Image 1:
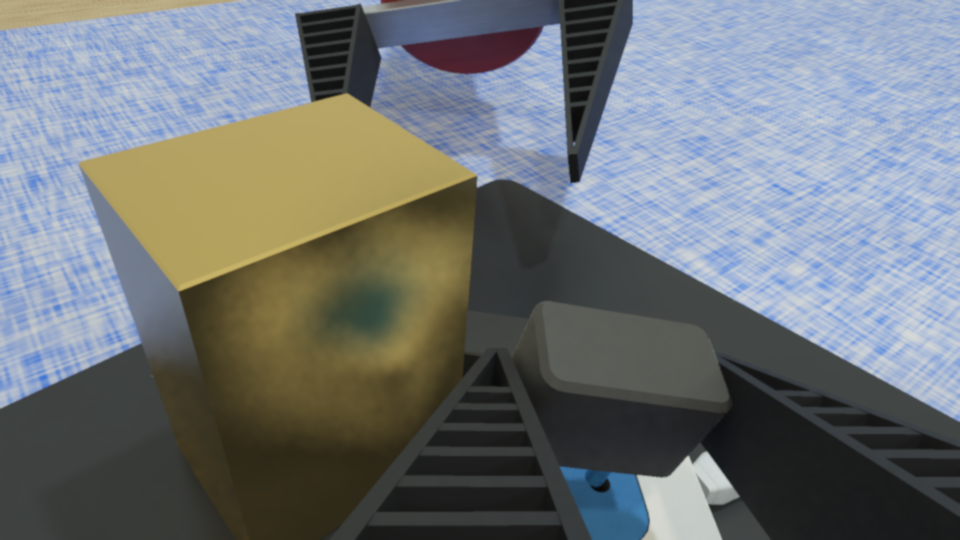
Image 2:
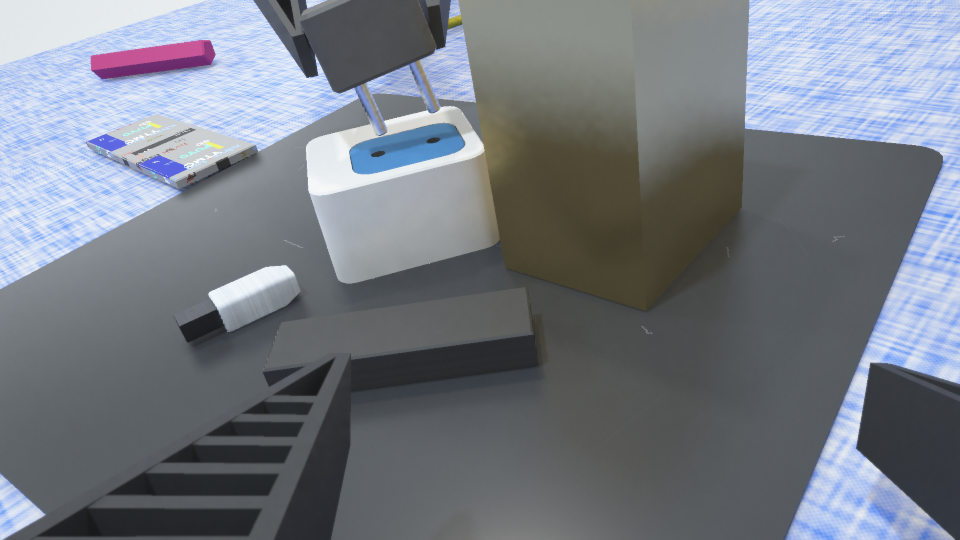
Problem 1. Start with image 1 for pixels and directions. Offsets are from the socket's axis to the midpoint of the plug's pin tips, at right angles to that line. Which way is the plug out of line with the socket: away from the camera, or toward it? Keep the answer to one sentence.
It is out of line toward the camera.
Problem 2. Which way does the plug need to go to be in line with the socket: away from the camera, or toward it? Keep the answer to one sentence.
It needs to go away from the camera.
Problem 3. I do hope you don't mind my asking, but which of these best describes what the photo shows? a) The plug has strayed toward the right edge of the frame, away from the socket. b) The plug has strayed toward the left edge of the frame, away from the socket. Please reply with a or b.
b
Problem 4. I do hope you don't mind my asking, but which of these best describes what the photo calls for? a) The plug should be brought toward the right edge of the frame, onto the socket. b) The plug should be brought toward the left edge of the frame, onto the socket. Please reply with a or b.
a
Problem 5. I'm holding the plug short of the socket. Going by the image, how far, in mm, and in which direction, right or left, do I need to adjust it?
2 mm, right
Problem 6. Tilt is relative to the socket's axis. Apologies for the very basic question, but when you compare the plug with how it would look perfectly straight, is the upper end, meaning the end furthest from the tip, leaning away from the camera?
No
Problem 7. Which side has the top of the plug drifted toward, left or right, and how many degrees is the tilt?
Right, 12°
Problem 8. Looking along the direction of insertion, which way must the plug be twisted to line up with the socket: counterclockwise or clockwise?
counterclockwise
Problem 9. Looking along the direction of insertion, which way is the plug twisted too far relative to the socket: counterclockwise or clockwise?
clockwise
